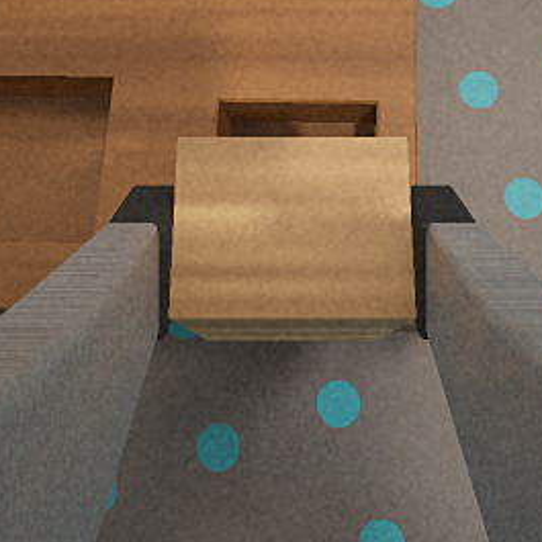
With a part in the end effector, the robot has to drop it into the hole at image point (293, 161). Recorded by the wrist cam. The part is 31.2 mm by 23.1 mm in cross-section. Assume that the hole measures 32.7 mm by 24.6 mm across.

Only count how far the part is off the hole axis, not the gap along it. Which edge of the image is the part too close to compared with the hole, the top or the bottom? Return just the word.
bottom

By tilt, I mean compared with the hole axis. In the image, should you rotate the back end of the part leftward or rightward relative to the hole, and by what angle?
Leftward, 6.0°

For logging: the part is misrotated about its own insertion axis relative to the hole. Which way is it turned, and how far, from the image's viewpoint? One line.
counterclockwise 2.6 degrees

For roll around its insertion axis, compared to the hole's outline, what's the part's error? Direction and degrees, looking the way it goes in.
Counterclockwise 2.6°

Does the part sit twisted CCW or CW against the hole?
It sits twisted 2.6° CCW.
